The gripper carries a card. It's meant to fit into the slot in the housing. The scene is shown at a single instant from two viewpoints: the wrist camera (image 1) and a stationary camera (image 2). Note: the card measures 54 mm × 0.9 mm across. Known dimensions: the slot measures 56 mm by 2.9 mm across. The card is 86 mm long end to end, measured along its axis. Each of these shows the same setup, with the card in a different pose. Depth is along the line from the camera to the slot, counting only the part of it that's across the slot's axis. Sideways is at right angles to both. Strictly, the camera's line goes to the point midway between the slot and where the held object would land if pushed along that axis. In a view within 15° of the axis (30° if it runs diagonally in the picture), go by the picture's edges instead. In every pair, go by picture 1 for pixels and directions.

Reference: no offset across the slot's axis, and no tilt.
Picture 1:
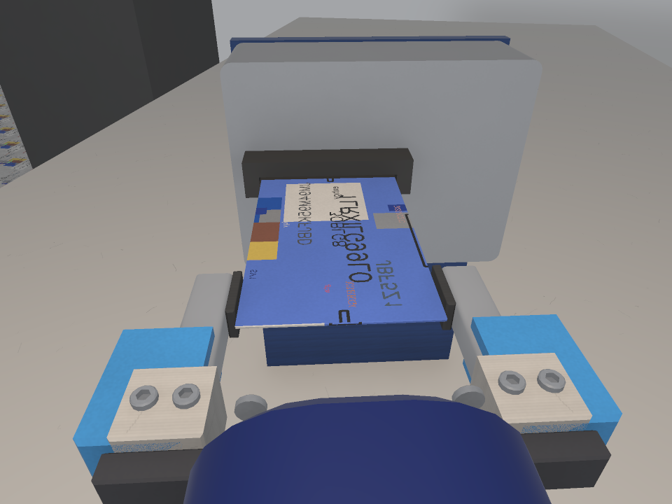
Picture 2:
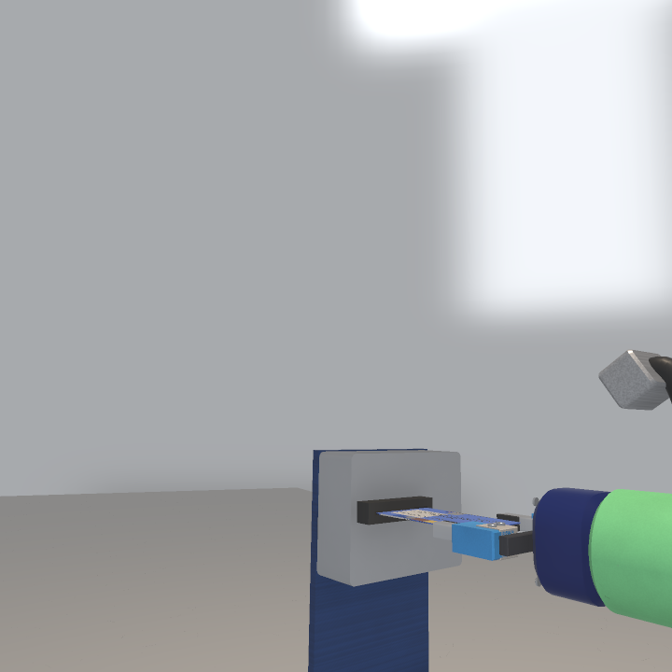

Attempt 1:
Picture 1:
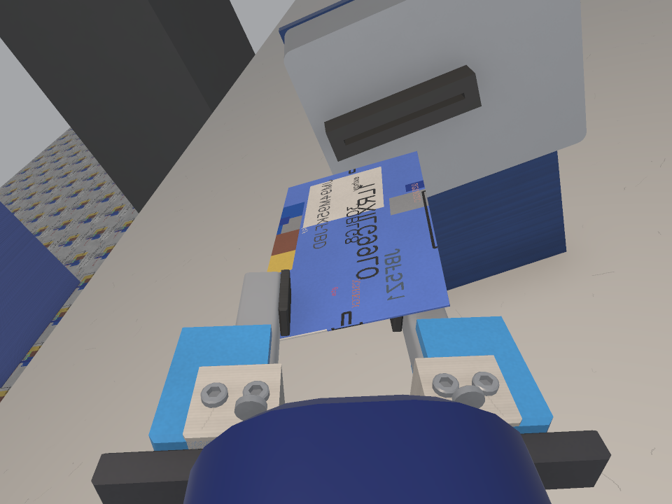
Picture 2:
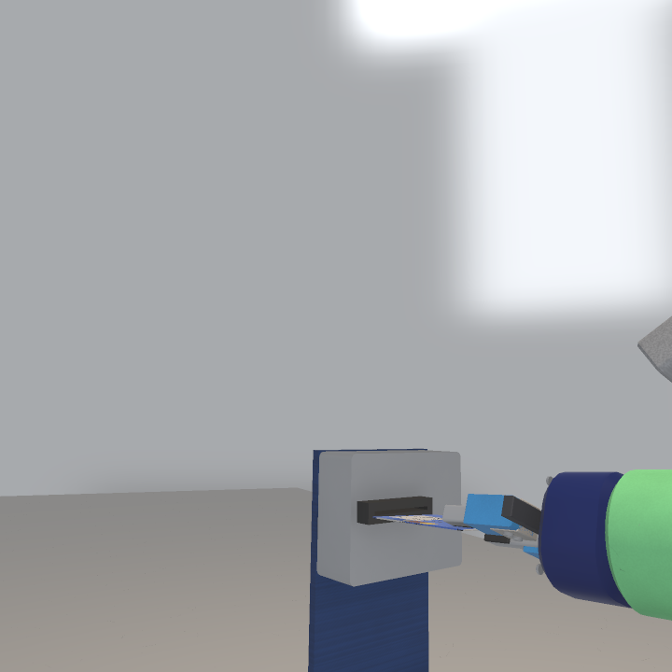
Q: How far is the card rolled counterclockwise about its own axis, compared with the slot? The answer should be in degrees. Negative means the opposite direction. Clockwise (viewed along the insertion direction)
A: -2
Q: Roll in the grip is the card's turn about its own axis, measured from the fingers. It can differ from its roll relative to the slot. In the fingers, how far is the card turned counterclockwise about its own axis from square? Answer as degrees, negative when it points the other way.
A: 19
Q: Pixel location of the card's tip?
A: (350, 170)
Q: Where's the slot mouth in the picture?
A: (403, 119)

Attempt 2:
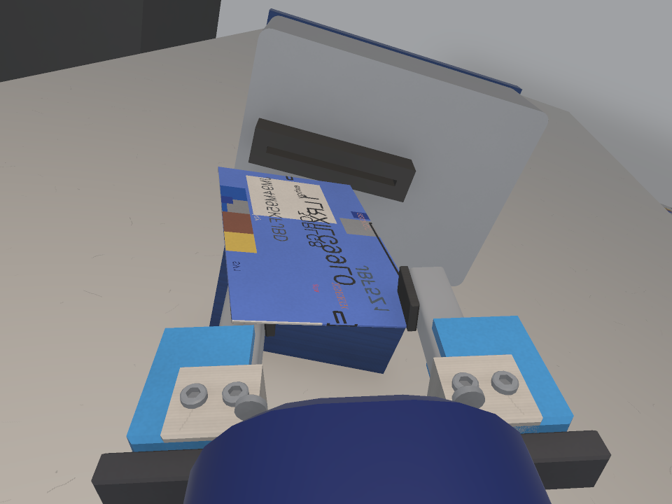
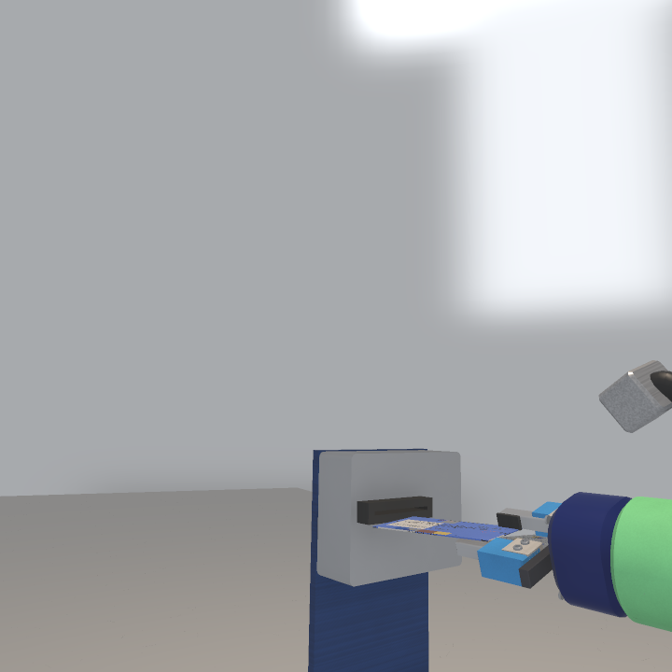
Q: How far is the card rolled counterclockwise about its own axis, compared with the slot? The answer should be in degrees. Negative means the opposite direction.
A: 1
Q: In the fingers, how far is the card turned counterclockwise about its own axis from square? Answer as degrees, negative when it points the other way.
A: -15
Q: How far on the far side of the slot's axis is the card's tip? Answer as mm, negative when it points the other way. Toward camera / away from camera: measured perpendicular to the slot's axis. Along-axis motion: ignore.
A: 2
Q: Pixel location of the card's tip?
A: (287, 177)
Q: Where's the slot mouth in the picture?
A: (332, 166)

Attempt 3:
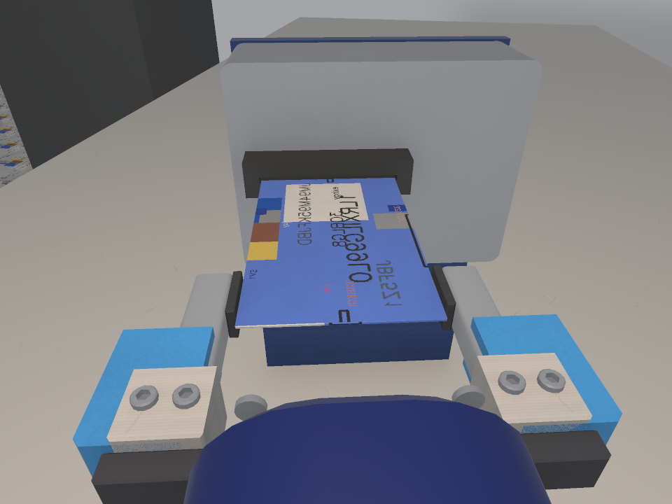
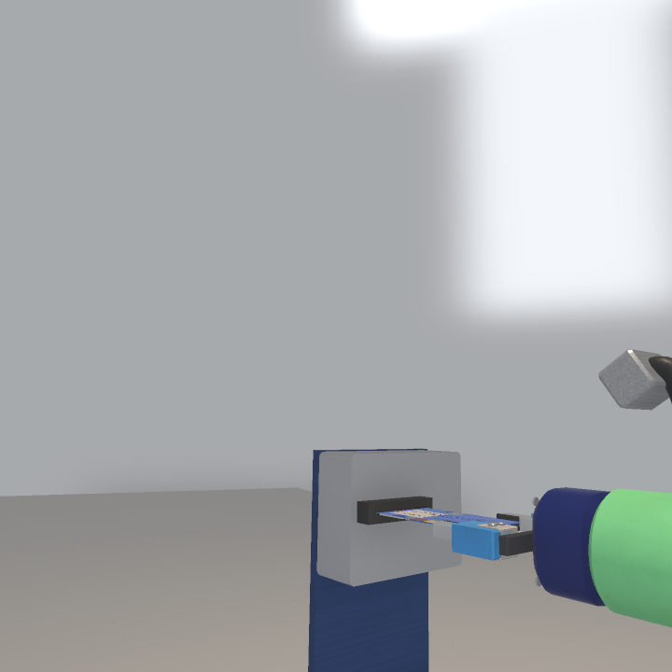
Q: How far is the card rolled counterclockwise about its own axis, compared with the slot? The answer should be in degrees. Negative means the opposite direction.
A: 0
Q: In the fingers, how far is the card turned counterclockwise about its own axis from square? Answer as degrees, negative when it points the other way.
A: 0
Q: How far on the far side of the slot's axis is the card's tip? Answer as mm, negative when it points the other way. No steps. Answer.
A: 0
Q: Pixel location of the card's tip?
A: (328, 179)
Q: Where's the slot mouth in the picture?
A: (328, 179)

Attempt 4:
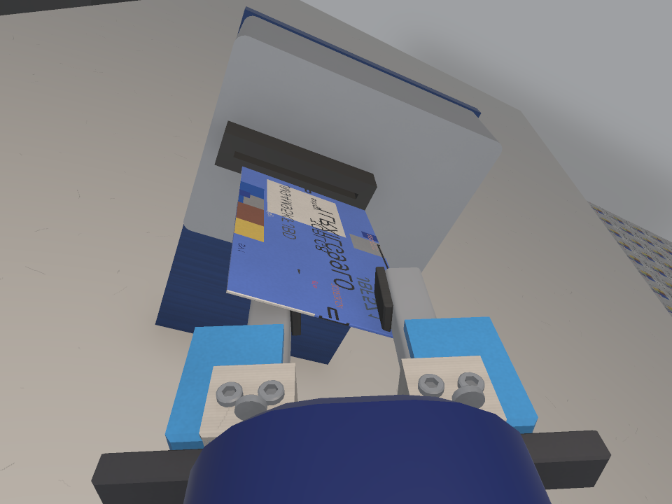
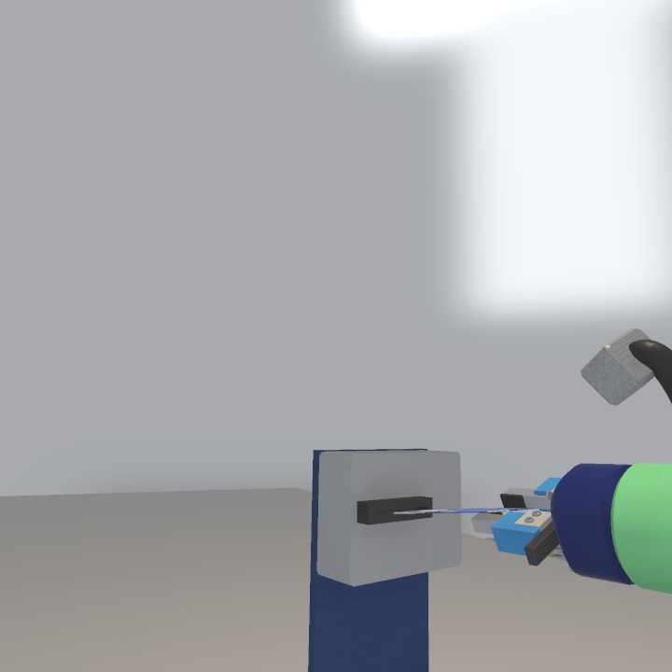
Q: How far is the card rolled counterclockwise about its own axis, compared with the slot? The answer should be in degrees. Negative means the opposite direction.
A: -1
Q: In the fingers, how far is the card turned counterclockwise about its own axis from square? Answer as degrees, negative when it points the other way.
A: -24
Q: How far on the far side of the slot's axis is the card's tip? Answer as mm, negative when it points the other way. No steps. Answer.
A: 1
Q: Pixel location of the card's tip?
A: (305, 190)
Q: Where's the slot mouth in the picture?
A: (298, 176)

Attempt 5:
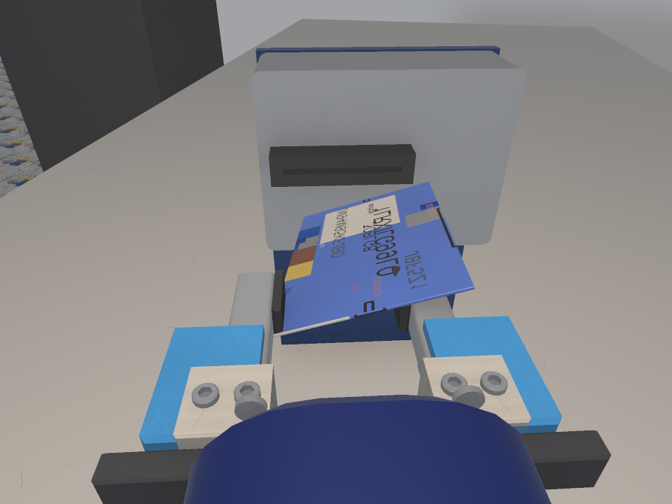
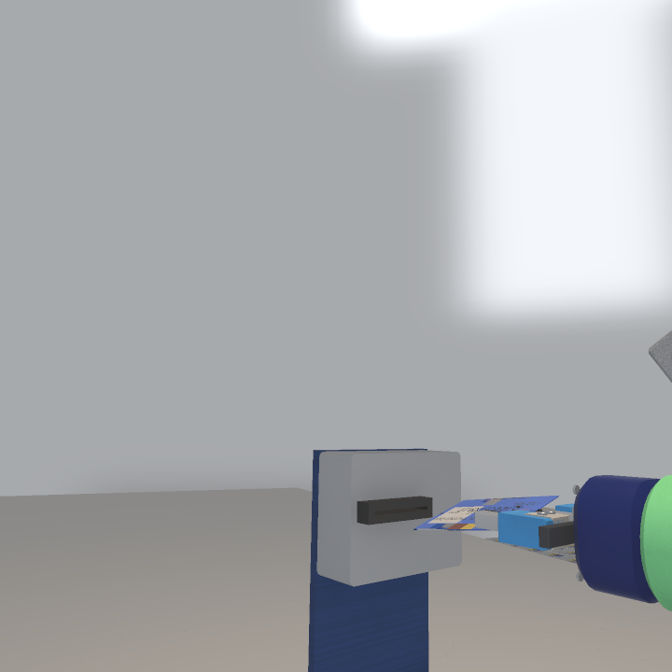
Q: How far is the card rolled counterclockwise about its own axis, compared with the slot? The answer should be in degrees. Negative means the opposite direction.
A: 18
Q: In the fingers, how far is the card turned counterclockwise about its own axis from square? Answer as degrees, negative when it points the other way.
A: 17
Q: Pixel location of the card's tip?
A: (365, 200)
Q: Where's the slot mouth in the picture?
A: (342, 170)
